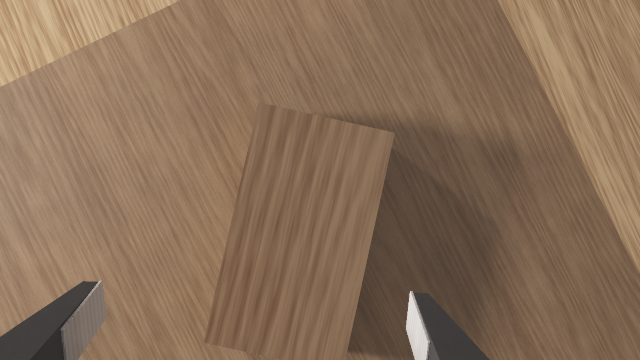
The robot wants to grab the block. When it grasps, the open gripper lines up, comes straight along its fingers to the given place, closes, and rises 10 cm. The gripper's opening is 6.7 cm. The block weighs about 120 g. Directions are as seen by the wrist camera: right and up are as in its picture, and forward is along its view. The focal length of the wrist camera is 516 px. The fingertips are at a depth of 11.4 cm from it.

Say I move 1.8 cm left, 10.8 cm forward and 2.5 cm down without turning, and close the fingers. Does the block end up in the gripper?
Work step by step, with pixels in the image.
Open fingertips: (167, 300) and (323, 305)
Their height above the table: 2.4 cm
Way in: a finger hits the block at (324, 327).
Answer: No.

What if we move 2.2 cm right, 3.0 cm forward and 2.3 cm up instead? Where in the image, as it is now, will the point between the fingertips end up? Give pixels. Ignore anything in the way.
(347, 194)

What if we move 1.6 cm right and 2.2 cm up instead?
(330, 206)

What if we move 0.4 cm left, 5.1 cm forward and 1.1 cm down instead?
(264, 298)

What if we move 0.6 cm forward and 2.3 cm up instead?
(260, 199)
